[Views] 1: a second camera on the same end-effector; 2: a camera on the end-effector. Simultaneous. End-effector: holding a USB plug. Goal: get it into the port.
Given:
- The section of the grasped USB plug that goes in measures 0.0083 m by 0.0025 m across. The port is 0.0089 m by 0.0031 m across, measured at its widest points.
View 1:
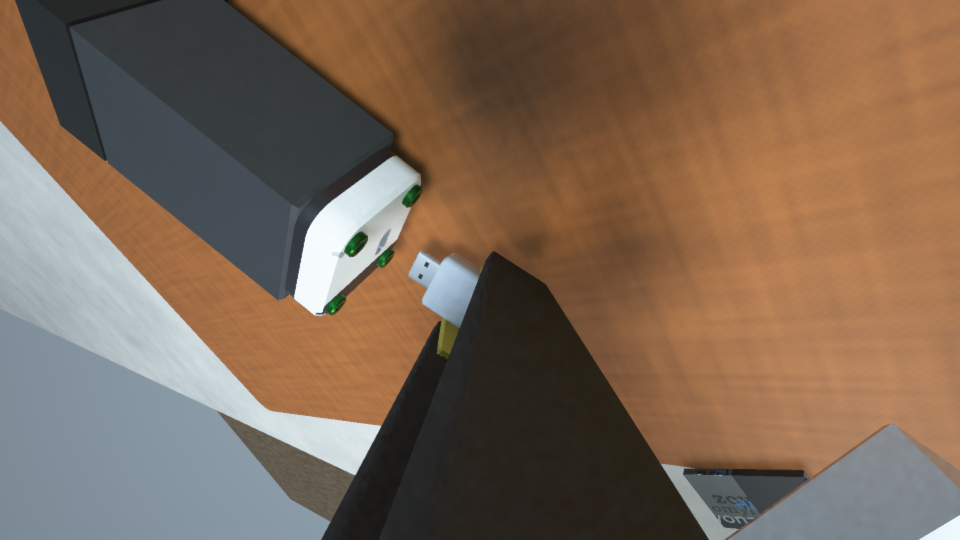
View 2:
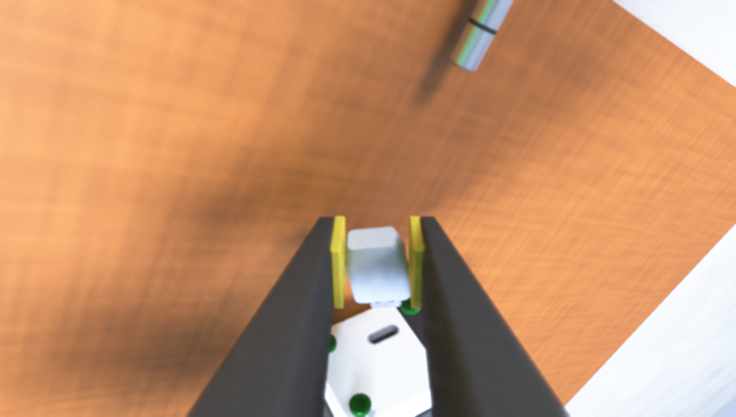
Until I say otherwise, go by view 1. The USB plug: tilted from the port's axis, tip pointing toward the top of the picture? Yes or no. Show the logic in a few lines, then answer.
Tip at (414, 262)
10 mm back along its center line: (447, 283)
If it were straight, that would be at (445, 286)
The difference has a component of 3.4 px toward the top of the picture
At about 3.96 px/mm, that's 3.4 / 3.96 = 0.9 mm
Its tail end leans asin(0.9 / 10) = 5° that way, so its tip points toward the bottom of the picture
Final answer: no
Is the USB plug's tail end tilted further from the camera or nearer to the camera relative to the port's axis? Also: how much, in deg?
7° nearer
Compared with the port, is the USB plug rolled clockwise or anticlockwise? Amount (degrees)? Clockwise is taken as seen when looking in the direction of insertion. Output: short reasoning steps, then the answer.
Across its tip, its midline runs from (408, 275) to (421, 249)
Matched to the port, that would run from (412, 272) to (417, 252)
So it's rolled about 29° clockwise
Final answer: 29° clockwise
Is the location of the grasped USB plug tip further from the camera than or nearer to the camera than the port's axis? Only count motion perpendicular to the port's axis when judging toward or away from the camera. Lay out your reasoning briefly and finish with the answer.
View 1: tip at (414, 262), port at (382, 242)
View 2: tip at (385, 304), port at (383, 334)
Let g be the gap along the axis, d the offset away from view 1's camera, and s the offset downward in view 1
s ≈ -1.0 mm
In view 1 it looks 9.4 mm out along the axis: 0.98 g + 0.22 d = 9.4
In view 2 it looks 8.0 mm out along the axis: 0.55 g + 0.76 d - 0.35 s = 8.0
Solving: g = 8.8 mm, d = 3.7 mm
Final answer: further
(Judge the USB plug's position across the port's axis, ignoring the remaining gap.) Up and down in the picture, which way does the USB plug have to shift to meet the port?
Down
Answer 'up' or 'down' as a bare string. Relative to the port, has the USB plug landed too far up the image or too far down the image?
up
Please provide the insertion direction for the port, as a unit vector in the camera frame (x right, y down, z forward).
[-0.78, -0.62, 0.03]
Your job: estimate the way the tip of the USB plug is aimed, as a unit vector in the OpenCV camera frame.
[-0.83, -0.54, 0.14]
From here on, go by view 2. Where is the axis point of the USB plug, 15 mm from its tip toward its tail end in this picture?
(378, 271)
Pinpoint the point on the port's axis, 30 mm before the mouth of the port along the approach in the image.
(384, 263)
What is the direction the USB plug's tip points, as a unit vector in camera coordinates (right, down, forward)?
[0.15, 0.66, 0.73]
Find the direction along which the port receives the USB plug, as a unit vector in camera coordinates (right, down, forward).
[0.02, 0.72, 0.69]
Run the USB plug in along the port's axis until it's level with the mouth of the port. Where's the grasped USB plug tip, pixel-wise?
(385, 323)
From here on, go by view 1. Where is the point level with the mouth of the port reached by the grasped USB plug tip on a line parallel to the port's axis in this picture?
(387, 240)
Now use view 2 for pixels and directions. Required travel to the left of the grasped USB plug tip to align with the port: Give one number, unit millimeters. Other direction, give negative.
+0.6
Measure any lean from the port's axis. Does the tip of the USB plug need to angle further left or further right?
Further left
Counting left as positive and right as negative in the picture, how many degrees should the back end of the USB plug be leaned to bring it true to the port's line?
-7°
